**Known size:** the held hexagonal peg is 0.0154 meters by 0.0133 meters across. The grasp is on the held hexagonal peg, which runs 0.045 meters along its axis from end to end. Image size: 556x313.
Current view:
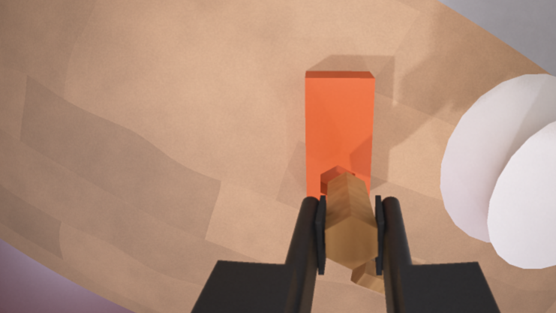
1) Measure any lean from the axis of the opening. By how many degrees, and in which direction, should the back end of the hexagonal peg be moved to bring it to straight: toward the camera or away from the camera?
11°, away from the camera
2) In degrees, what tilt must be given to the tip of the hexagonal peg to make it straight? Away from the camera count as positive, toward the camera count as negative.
-11°
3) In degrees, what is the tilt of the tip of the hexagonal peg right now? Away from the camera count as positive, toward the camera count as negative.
+11°
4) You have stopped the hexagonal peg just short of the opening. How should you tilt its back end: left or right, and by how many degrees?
Right, 2°
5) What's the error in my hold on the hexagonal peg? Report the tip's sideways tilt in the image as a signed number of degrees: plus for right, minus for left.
2°
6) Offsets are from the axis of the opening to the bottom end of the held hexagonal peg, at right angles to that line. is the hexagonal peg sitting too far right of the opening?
yes
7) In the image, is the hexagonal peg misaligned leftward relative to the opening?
No
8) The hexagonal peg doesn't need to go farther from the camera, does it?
Yes, it does.
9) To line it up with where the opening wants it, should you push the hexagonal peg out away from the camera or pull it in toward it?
Push out
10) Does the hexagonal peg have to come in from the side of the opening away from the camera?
No
